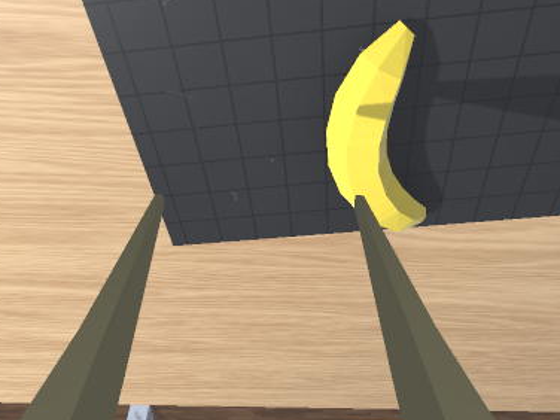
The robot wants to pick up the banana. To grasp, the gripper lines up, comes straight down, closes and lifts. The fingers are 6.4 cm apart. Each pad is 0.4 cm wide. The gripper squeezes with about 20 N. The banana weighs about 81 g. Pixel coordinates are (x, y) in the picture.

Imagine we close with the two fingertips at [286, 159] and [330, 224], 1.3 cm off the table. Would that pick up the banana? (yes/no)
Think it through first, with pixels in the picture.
Way in: clear.
Between the pads: nothing. They close 1.5 cm to the side of it.
Answer: no
